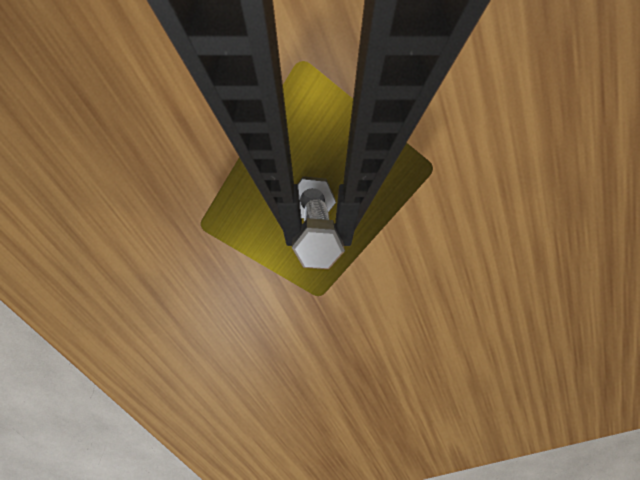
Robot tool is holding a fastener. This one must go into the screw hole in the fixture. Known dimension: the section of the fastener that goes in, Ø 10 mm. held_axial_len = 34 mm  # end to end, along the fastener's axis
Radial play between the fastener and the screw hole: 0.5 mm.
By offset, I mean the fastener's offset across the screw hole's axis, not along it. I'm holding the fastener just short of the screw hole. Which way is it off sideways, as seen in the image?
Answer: Right.

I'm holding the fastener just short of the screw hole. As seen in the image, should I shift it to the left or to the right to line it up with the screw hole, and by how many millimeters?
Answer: To the left, 2 mm

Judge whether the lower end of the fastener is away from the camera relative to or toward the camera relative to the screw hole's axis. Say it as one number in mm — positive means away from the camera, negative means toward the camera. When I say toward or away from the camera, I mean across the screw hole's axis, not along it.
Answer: 3

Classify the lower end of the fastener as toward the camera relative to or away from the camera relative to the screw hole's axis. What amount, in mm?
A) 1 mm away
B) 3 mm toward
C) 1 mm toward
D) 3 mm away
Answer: D

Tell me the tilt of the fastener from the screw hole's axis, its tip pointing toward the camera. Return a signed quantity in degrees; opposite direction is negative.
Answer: 3

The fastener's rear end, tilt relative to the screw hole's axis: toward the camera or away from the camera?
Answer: away

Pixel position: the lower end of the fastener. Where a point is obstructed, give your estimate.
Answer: (316, 209)

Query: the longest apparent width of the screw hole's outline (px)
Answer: 25

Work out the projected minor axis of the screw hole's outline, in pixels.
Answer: 23

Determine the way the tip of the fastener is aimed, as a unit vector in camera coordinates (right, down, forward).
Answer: [-0.03, -0.49, 0.87]

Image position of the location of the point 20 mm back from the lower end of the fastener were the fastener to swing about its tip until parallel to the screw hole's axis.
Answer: (315, 228)

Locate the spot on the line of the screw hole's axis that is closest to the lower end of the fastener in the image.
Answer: (312, 203)

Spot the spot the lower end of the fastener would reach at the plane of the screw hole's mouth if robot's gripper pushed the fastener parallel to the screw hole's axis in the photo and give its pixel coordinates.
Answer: (316, 206)
